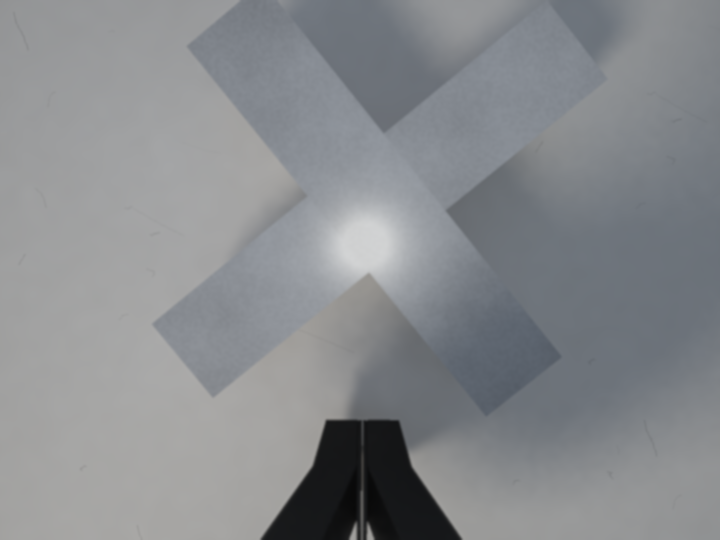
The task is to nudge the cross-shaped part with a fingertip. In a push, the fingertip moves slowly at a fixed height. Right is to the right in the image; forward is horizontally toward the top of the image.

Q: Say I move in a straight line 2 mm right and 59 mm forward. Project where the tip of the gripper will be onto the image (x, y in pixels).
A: [370, 228]

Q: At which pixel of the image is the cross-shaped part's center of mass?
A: [374, 209]

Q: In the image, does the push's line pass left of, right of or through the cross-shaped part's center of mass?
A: Through it

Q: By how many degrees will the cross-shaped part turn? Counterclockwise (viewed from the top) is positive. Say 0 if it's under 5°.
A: 0
